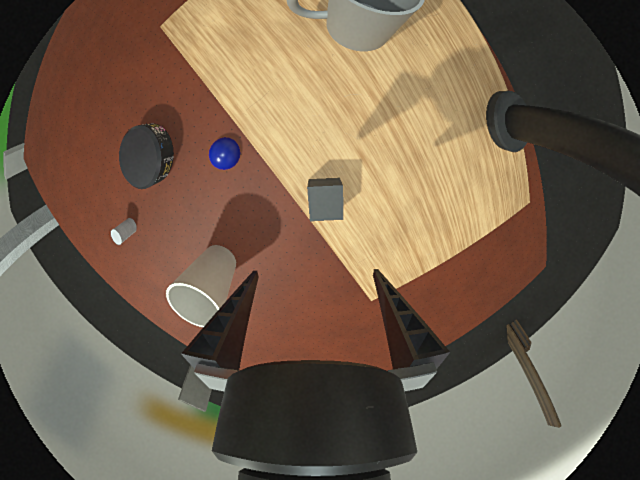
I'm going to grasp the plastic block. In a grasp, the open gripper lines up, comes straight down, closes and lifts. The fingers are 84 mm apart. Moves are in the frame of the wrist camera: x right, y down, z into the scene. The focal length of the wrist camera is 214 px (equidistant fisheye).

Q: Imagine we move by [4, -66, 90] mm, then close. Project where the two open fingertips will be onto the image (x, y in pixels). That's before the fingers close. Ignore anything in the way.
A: [284, 203] and [357, 202]

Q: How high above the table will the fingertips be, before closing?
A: 17 mm

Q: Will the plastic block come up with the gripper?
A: Yes
